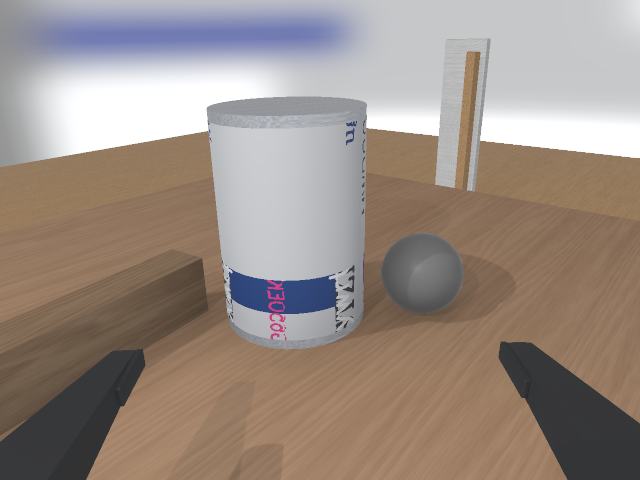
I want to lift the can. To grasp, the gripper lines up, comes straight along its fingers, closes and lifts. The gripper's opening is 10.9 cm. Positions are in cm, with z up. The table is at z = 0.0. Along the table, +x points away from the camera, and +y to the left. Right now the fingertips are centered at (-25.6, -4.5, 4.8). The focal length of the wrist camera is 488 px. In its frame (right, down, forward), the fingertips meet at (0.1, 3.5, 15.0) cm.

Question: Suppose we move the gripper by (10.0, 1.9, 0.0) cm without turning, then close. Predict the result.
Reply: It's held firmly, and lifts cleanly.
